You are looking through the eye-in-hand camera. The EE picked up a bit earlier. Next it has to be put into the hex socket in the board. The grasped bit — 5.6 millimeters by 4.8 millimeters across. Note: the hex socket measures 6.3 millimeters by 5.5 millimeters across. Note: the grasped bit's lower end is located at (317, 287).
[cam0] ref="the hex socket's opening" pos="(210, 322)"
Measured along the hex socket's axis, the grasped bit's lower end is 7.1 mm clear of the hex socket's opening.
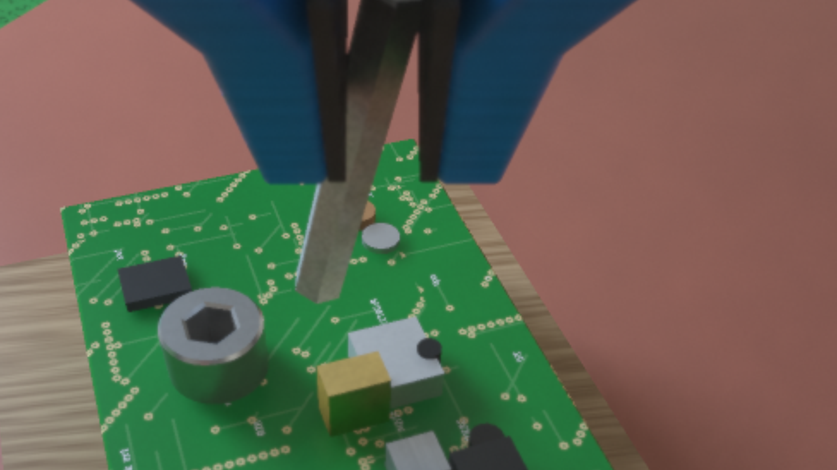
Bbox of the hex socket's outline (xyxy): [185, 304, 235, 341]
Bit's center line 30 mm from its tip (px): (381, 42)
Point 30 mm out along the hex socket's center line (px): (165, 95)
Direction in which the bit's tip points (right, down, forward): [-0.24, 0.58, 0.78]
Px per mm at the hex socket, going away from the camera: 6.2
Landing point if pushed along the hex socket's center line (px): (319, 330)
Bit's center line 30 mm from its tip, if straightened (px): (302, 29)
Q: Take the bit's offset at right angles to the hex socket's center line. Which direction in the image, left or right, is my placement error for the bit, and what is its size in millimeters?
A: Right, 12 mm
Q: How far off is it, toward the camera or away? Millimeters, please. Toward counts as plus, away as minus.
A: +3 mm
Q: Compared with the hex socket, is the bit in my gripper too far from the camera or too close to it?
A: It's too close to the camera.
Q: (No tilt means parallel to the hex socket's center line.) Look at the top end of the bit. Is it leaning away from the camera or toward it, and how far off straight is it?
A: Toward the camera, 3 degrees
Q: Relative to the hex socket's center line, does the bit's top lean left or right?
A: Right
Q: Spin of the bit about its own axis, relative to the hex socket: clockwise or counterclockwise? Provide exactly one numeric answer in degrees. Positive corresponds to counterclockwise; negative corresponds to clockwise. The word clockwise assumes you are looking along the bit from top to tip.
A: -19
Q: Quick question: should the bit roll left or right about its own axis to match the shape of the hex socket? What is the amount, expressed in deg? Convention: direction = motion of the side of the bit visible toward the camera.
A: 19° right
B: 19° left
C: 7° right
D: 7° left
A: A
